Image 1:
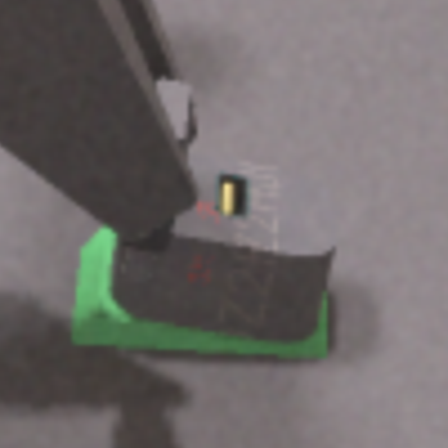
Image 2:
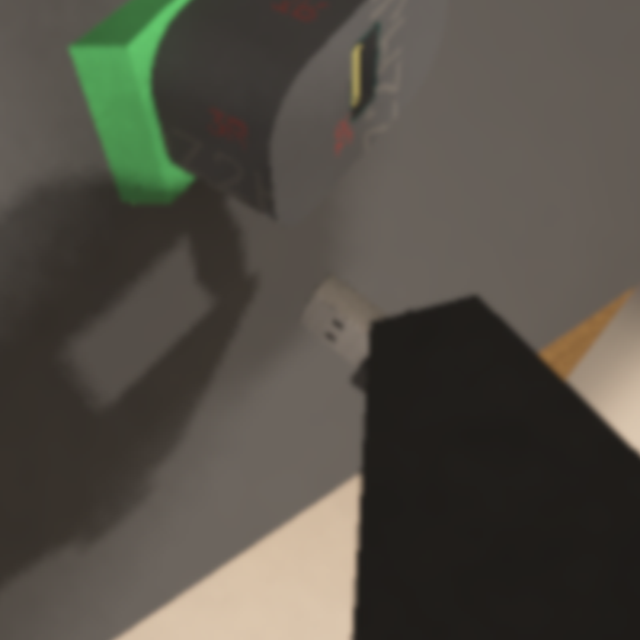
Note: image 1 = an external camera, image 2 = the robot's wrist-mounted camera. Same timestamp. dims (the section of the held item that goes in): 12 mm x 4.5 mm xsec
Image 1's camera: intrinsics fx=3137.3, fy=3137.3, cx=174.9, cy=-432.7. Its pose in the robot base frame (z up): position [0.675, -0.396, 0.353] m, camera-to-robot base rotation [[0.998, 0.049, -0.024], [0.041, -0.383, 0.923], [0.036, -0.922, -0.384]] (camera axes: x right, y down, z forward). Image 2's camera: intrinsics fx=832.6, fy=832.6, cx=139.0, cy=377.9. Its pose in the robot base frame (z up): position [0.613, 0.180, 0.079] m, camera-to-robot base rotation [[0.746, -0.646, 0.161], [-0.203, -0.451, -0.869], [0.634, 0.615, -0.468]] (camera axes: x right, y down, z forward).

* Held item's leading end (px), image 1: (138,255)
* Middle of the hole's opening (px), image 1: (232,195)
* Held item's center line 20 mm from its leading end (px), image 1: (154,181)
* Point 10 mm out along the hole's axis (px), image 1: (242,150)
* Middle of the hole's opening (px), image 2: (364,74)
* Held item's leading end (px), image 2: (313,297)
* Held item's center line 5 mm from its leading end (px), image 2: (339,317)
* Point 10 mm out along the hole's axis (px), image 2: (432,103)
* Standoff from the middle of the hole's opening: 3.5 mm
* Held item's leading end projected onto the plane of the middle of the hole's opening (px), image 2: (294,286)
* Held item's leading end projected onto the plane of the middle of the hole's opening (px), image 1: (134,271)
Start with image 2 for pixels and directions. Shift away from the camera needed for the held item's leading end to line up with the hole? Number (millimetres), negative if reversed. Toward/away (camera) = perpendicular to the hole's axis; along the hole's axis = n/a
-14.9
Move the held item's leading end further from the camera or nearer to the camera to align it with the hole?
Nearer
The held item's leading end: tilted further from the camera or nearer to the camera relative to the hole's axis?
Nearer
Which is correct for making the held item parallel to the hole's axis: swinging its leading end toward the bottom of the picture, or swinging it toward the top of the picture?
Down
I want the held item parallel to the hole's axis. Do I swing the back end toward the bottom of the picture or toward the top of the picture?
Up
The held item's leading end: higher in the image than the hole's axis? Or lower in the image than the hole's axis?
Lower
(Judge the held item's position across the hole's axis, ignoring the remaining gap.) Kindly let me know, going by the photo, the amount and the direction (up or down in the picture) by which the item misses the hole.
Down, 30.0 mm
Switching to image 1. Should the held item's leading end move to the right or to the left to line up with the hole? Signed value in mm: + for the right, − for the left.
14.4
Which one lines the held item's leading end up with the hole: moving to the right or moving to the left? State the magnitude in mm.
14.4 mm right
